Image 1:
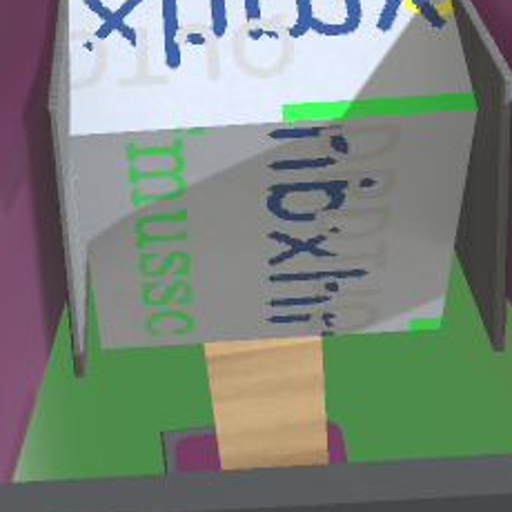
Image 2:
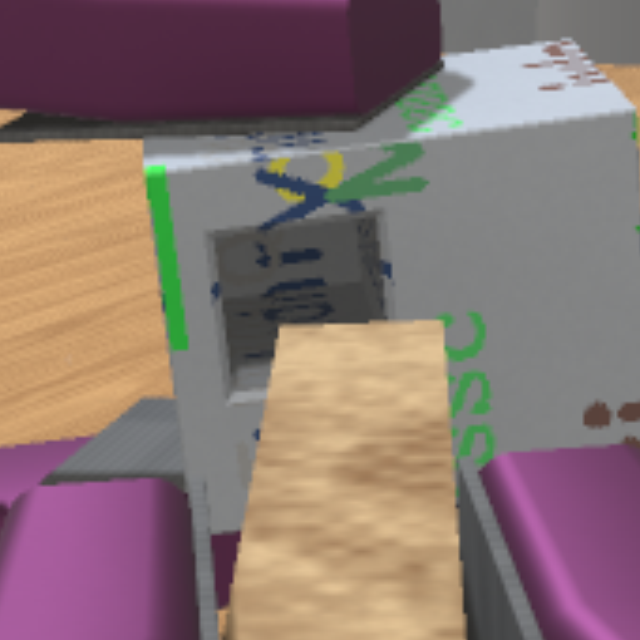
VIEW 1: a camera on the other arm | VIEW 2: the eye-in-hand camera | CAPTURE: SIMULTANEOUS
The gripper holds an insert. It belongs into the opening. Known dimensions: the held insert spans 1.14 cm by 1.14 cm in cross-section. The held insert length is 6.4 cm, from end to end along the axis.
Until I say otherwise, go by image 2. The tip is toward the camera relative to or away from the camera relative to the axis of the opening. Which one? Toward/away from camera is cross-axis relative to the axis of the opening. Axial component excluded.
away
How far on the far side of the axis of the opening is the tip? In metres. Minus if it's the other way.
+0.003
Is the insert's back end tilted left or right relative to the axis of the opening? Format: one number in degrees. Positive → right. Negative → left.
-5
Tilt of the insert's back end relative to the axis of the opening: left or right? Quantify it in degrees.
left, 5°
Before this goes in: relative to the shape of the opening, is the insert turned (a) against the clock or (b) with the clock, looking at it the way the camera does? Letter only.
b
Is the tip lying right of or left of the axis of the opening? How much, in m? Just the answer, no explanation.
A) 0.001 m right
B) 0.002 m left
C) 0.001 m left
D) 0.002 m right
D
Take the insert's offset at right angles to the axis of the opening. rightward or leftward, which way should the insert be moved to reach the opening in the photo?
leftward
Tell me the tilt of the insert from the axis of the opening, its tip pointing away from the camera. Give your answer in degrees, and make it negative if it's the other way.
+4
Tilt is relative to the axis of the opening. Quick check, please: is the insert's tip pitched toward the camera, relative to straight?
No
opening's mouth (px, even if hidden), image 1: [289, 235]
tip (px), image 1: [255, 301]
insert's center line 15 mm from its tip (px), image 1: [263, 388]
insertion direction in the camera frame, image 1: [-0.06, -0.68, -0.73]
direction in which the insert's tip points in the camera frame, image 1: [-0.12, -0.74, -0.66]
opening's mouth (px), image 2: [304, 307]
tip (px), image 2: [364, 401]
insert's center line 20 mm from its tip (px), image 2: [360, 486]
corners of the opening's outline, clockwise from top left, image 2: [213, 239], [377, 217], [393, 374], [233, 395]
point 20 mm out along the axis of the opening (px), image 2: [323, 387]
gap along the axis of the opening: 0.015 m
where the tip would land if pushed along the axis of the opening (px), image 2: [346, 340]
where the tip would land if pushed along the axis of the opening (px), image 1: [254, 211]
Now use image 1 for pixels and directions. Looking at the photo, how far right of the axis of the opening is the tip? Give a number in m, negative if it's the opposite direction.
-0.003
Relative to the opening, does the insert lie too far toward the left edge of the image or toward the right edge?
It lies too far toward the left edge.
